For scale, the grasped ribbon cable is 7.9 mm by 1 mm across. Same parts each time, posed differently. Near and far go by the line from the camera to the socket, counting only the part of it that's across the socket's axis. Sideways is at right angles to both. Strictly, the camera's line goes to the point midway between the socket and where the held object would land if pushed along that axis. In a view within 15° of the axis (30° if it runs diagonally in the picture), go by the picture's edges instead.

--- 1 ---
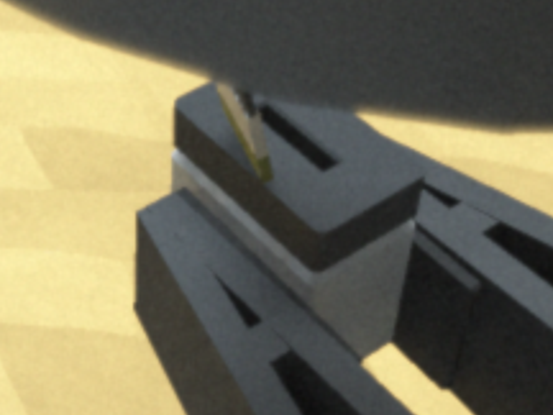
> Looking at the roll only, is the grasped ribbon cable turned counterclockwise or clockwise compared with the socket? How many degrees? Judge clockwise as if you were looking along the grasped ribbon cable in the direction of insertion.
clockwise, 17.3°

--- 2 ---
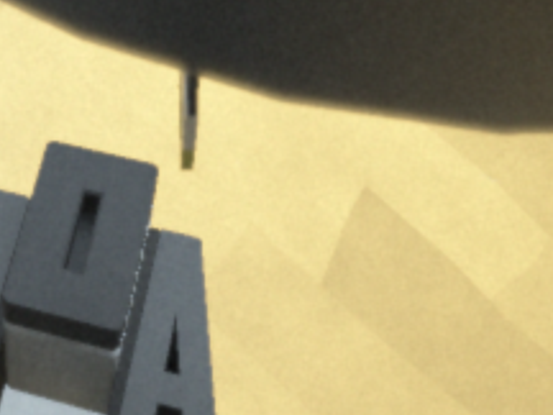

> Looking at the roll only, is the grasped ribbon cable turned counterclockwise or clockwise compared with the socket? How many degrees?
counterclockwise, 12.2°

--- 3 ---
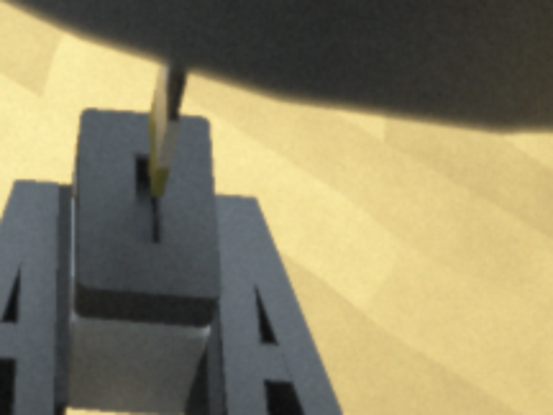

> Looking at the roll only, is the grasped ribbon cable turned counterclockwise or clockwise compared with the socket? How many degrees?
0.0°

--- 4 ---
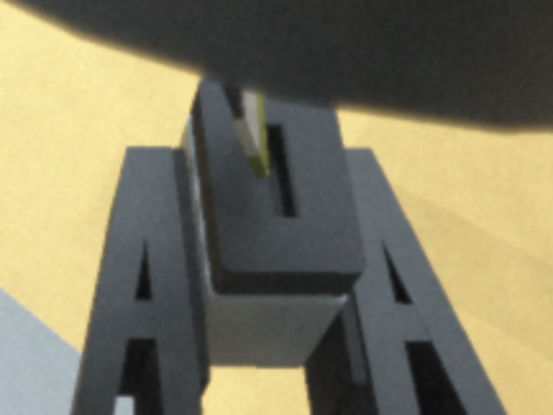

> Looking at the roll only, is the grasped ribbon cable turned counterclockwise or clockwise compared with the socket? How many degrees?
clockwise, 4.6°

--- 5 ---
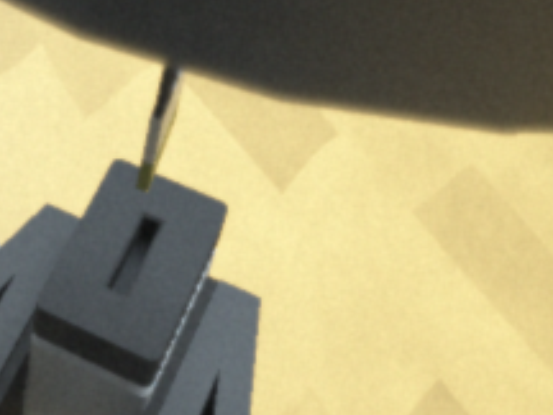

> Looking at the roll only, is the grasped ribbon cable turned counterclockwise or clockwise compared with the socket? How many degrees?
counterclockwise, 4.8°

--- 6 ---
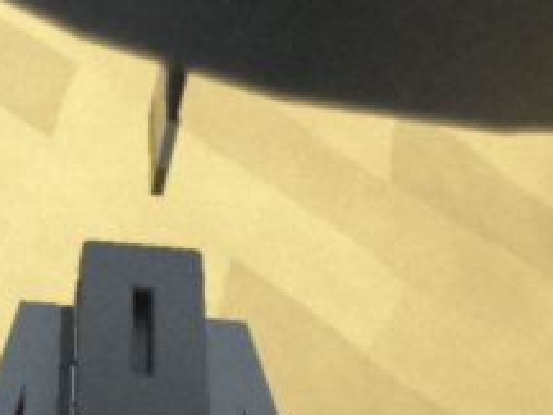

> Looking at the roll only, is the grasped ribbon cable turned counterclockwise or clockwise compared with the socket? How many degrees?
counterclockwise, 0.9°

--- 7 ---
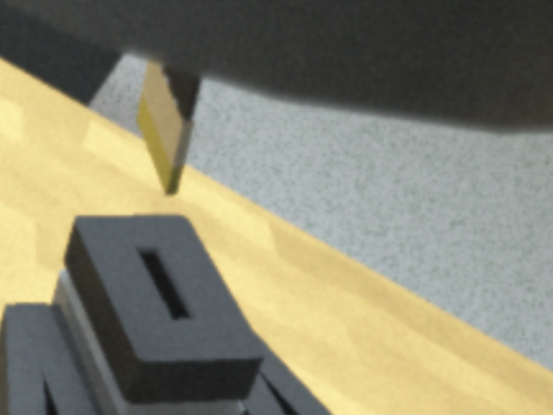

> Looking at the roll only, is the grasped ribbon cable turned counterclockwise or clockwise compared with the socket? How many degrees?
counterclockwise, 0.7°

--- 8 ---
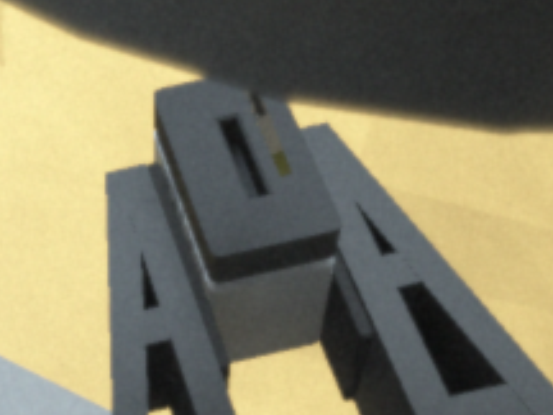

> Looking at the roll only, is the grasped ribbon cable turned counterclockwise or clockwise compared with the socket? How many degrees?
clockwise, 0.3°
